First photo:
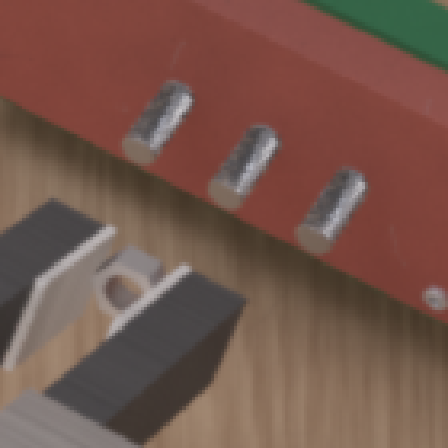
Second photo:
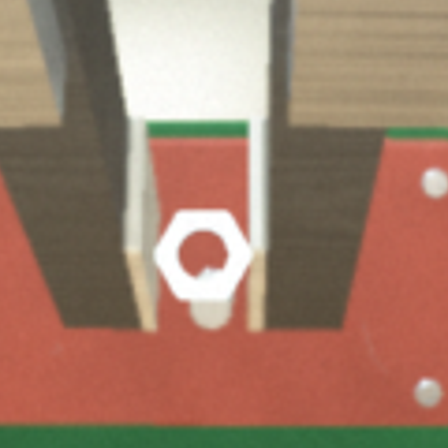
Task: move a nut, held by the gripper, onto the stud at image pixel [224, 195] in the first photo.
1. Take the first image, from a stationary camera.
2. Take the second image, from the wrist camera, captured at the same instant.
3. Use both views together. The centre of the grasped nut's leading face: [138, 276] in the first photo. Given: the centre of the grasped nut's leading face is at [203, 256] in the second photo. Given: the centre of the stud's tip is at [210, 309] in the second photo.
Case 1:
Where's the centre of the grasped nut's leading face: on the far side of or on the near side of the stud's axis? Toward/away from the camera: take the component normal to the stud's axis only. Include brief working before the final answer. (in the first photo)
The first photo: leading end at [138, 276], stud at [224, 195]
The second photo: leading end at [203, 256], stud at [210, 309]
Let g be the gap along the axis, d the offset away from the first photo's camera, and s the offset to the right in the first photo
s ≈ -3.3 mm
In the first photo it looks 16.8 mm out along the axis: 0.8 g + 0.6 d = 16.8
In the second photo it looks -6.1 mm out along the axis: 0.23 g + 0.96 d + 0.13 s = -6.1
Solving: g = 31.0 mm, d = -13.3 mm
=> Near side
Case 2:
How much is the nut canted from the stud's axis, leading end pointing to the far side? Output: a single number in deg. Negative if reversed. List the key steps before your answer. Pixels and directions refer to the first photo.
If it were straight, the nut would be seen about 55° from end-on
It's seen about 41° from end-on
Its rear end leans 55 - 41 = 14° to the near side, so its leading end points to the far side
=> 14
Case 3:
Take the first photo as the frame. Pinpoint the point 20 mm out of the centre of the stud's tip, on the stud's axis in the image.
[162, 282]
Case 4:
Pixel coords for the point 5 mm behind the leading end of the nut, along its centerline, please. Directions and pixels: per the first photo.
[124, 294]
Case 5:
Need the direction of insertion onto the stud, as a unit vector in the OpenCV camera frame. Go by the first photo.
[0.54, -0.63, 0.56]
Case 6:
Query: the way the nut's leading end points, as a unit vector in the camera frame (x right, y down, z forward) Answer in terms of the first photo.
[0.51, -0.46, 0.73]
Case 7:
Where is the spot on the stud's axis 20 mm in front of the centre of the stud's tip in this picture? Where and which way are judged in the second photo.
[207, 345]
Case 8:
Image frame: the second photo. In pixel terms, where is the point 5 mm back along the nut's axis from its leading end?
[203, 254]
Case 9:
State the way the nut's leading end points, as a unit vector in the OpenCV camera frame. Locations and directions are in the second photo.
[0.01, -0.03, 1.00]
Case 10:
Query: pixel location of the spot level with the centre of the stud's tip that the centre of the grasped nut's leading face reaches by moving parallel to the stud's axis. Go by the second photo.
[210, 214]
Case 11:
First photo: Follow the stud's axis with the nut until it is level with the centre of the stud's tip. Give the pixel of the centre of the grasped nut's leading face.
[237, 140]
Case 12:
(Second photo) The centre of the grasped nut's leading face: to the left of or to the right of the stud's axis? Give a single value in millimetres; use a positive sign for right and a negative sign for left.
0.0
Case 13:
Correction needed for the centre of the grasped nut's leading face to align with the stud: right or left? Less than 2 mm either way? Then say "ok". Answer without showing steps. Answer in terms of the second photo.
ok
